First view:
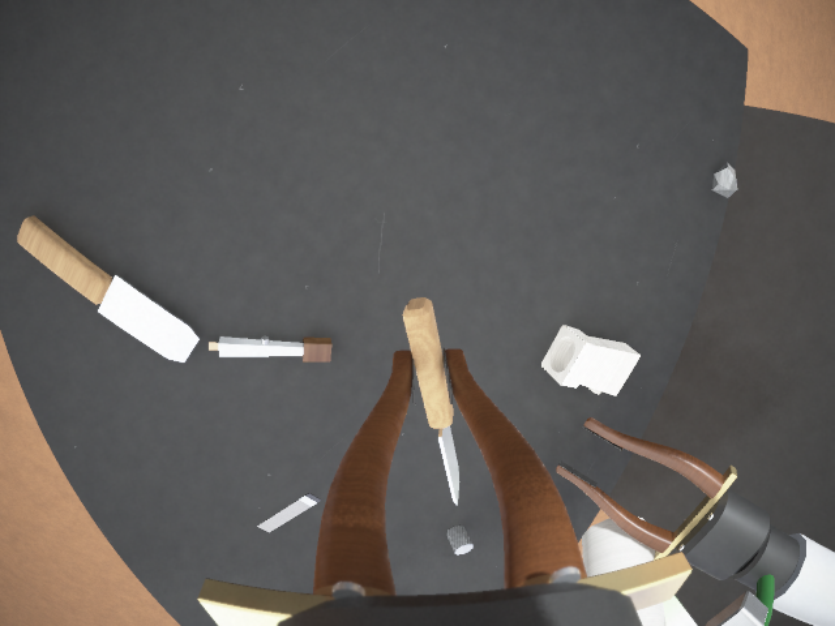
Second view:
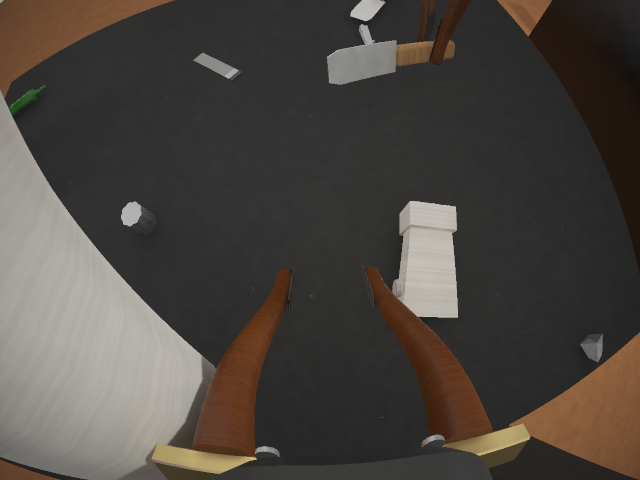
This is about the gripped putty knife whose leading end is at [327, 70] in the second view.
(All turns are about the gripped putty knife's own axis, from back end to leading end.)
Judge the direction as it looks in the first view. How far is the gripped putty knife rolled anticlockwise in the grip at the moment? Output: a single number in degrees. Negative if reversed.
-9
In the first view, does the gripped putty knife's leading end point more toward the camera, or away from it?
Away
